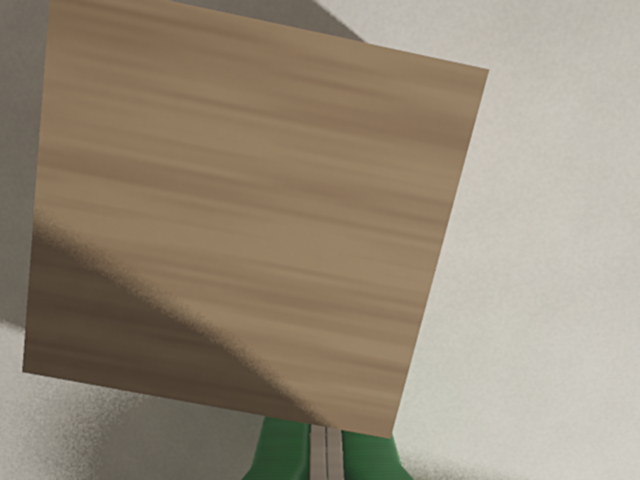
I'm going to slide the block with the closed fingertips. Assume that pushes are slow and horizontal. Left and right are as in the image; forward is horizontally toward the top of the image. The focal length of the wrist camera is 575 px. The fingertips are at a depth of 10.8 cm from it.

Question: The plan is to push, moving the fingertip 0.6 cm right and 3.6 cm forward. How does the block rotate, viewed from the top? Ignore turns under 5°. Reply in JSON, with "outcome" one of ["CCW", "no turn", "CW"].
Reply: {"outcome": "CCW"}

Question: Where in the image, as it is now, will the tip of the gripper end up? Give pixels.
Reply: [360, 222]

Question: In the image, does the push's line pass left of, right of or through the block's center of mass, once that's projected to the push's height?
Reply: Right of it

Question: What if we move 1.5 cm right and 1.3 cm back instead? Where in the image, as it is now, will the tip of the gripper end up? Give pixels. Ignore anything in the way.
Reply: [405, 467]

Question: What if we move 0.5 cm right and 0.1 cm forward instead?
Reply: [350, 404]
